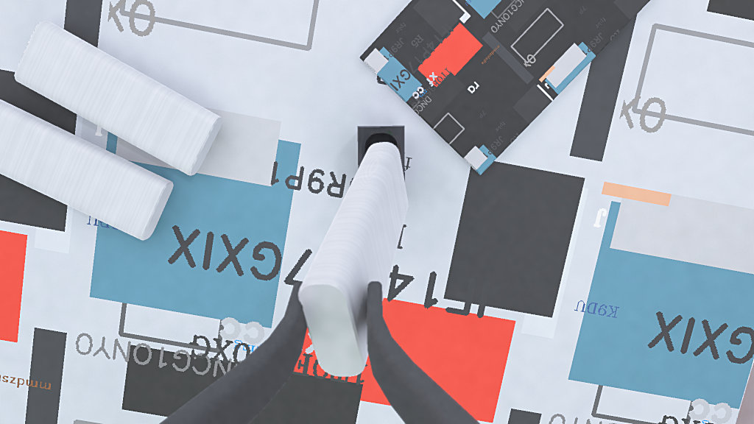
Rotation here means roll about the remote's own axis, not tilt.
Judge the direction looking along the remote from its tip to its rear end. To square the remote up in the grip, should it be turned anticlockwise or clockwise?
Anticlockwise
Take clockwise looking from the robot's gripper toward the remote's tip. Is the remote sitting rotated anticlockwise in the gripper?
Yes
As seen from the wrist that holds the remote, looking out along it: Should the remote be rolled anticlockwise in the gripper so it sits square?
No
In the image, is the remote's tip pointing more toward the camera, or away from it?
Away
